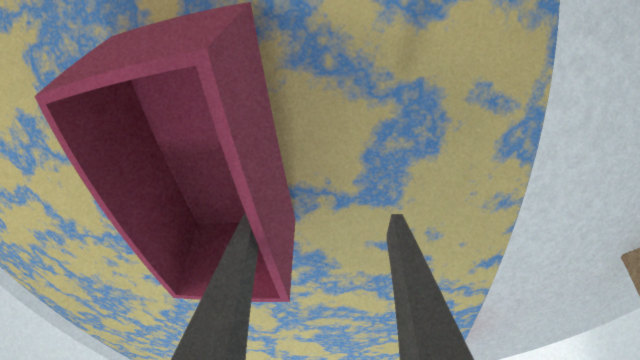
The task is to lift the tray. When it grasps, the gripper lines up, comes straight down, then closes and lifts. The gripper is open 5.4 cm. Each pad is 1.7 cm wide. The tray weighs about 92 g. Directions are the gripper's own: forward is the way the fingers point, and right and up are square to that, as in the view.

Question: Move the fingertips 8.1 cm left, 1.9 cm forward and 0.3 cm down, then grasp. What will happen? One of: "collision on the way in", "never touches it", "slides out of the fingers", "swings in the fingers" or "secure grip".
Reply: secure grip

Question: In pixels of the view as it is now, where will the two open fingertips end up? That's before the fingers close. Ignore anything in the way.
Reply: (117, 194) and (209, 196)

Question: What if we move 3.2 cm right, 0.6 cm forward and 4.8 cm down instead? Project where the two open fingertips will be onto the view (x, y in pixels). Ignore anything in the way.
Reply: (332, 273) and (429, 270)

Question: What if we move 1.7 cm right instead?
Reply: (297, 225) and (426, 223)

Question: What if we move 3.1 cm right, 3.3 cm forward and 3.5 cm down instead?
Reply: (330, 218) and (424, 217)

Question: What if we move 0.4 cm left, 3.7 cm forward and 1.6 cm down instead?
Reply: (263, 188) and (366, 188)

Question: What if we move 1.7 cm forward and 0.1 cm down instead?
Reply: (263, 195) and (383, 195)
